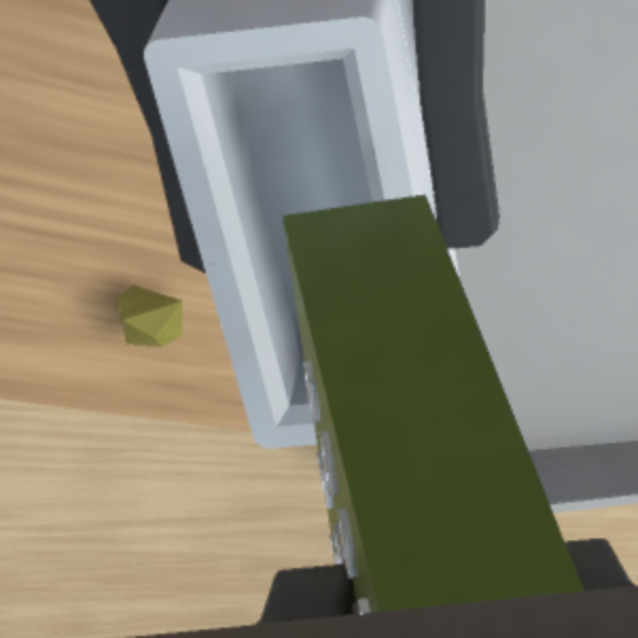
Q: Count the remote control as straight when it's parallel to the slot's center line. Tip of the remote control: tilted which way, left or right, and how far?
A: 14° to the left

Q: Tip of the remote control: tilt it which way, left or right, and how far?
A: 14° to the right

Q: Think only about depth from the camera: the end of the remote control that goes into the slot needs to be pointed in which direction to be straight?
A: Toward the camera

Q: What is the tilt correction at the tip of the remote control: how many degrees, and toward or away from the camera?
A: 5° toward the camera

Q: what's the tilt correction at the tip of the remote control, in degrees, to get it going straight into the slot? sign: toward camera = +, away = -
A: +5°

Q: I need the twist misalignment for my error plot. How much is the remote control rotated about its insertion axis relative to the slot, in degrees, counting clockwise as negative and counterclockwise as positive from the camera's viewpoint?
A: -5°

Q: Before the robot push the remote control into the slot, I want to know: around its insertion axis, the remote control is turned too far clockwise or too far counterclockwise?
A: Too far clockwise

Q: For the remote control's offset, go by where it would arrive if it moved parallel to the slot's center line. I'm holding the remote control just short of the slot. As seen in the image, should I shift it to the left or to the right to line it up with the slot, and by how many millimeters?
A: To the left, 9.6 mm

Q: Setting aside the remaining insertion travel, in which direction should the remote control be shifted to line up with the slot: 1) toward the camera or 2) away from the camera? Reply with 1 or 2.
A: 1

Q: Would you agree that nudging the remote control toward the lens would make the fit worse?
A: No

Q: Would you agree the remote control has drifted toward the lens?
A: No
